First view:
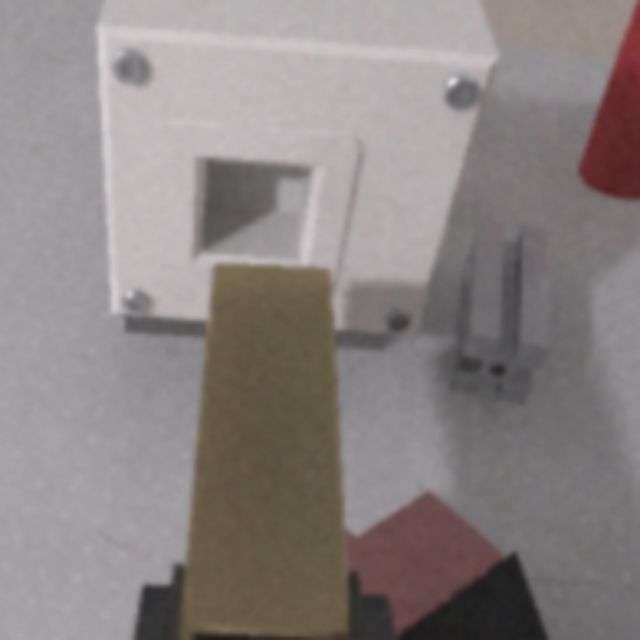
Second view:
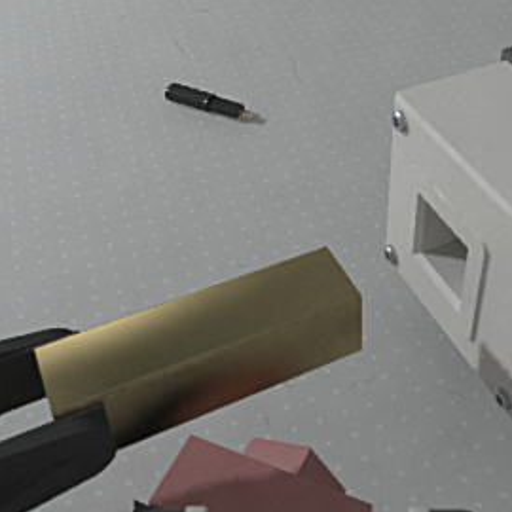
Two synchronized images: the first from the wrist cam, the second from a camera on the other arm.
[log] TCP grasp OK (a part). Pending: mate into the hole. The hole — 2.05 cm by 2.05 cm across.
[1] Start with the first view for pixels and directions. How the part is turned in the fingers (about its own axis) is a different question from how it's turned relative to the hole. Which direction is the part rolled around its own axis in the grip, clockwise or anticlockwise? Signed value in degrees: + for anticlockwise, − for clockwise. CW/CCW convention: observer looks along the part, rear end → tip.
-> 0

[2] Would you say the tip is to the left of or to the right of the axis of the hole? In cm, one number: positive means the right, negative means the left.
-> +0.30

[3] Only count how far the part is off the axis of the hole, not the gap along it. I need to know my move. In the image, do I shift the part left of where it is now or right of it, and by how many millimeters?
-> Left of it, 3.0 mm

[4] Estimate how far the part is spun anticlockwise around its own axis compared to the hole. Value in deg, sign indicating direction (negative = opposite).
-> +2

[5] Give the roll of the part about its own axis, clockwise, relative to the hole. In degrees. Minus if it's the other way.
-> -2
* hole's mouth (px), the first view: [254, 217]
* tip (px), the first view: [268, 313]
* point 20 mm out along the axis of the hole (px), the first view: [252, 279]
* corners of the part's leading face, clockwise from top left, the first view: [212, 261], [333, 267], [319, 359], [210, 354]
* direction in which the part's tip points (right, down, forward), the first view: [0.05, -0.78, 0.63]
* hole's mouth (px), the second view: [438, 252]
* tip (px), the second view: [343, 298]
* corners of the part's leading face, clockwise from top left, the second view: [325, 243], [362, 296], [361, 353], [326, 299]
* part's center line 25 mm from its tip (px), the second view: [248, 334]
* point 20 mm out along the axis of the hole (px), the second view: [372, 277]
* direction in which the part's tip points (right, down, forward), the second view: [0.88, -0.27, 0.38]
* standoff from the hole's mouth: 2.98 cm
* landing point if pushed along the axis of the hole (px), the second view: [444, 258]
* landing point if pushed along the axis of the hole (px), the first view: [269, 217]
